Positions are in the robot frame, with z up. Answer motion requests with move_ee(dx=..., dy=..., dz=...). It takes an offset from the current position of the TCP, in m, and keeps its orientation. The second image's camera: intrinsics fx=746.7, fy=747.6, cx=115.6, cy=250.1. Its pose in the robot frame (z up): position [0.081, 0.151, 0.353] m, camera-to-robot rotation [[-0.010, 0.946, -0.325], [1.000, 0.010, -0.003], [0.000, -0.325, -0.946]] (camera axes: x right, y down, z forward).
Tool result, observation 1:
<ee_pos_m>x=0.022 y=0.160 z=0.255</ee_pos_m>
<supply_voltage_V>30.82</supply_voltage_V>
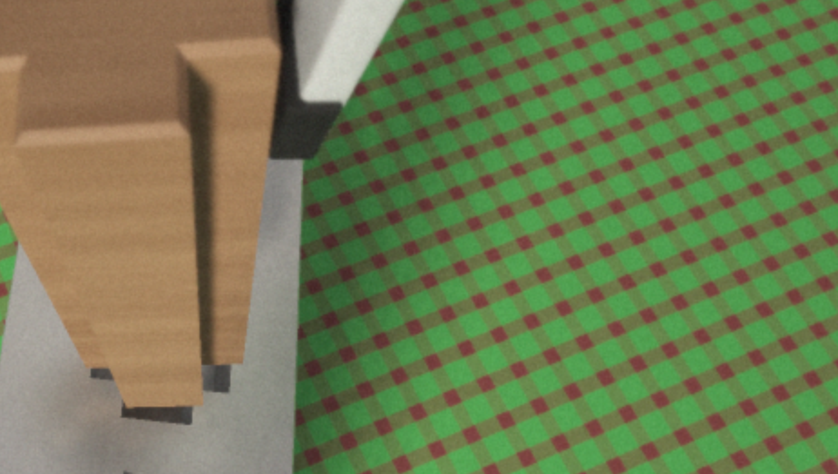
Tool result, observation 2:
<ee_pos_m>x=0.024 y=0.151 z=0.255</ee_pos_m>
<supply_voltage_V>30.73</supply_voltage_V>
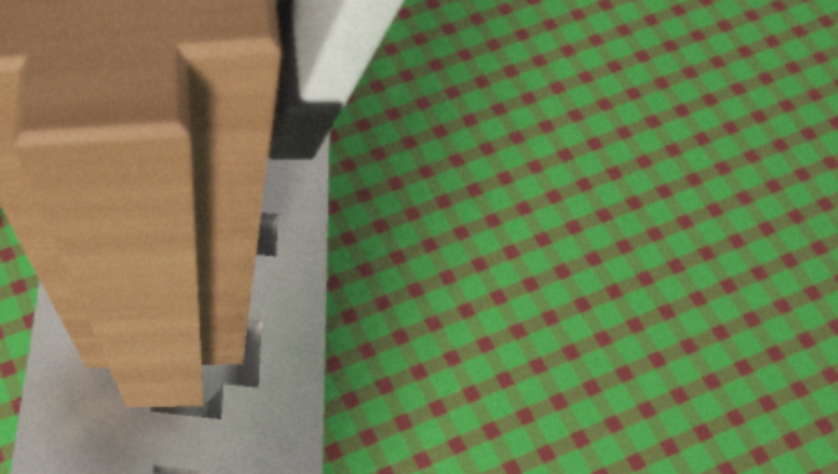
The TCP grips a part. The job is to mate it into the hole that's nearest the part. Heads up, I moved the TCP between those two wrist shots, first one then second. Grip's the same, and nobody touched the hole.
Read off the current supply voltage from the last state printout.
30.73 V
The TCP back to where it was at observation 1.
move_ee(dx=-0.002, dy=0.009, dz=0.000)
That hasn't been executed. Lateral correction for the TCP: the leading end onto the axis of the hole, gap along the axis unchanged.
move_ee(dx=-0.003, dy=0.011, dz=0.000)
